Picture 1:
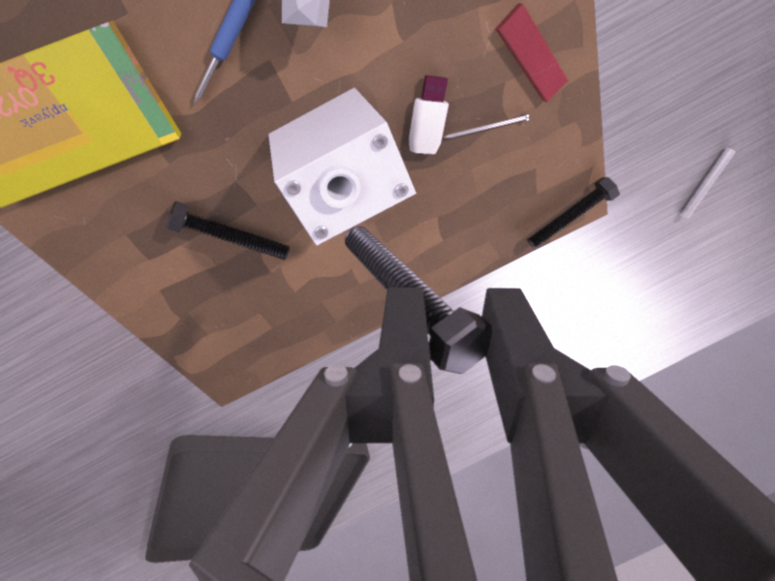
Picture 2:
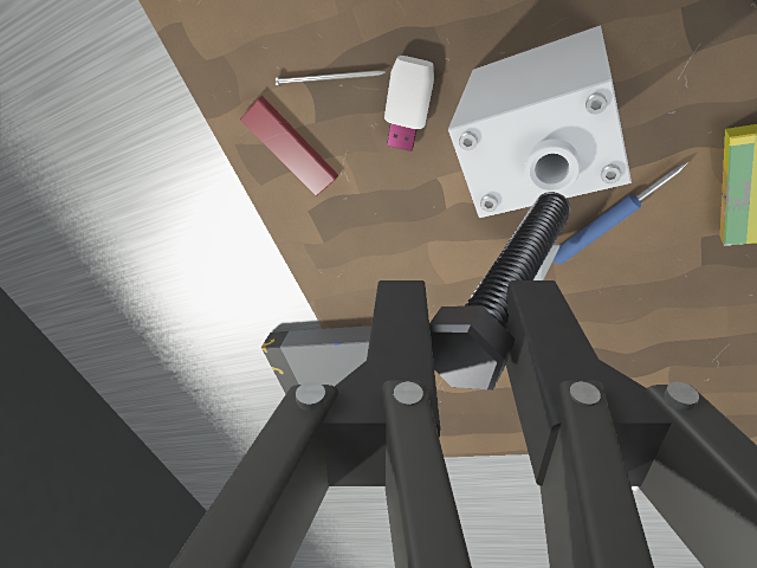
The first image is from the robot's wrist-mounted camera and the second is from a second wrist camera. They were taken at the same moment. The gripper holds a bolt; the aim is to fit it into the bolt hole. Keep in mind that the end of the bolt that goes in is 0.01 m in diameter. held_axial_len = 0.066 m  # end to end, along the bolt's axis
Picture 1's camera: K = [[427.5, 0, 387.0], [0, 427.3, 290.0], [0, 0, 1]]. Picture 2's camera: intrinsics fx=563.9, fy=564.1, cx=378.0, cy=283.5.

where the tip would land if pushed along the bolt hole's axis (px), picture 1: [340, 200]
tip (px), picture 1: [356, 237]
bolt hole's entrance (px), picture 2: [551, 171]
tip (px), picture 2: [553, 207]
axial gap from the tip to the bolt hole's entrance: 33 mm
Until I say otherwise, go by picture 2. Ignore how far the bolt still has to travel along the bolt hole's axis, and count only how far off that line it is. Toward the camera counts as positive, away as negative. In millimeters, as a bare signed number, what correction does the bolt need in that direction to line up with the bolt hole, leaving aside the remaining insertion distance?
-5
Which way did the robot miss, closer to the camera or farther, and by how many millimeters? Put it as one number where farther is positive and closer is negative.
-5 mm
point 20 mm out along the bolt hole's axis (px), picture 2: [550, 200]
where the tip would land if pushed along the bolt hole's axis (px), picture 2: [554, 157]
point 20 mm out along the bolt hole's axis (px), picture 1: [349, 210]
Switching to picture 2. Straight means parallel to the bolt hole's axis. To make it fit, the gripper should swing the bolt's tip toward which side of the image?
Left
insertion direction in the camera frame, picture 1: [-0.25, -0.58, 0.78]
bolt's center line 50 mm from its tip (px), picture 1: [433, 314]
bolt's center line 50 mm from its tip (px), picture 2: [489, 311]
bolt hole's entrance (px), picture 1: [340, 189]
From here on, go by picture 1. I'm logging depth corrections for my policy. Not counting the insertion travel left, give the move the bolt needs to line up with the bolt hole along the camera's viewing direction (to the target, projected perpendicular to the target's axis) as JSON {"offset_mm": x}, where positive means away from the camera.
{"offset_mm": -5}
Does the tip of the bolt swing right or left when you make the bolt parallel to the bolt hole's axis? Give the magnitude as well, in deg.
right, 14°
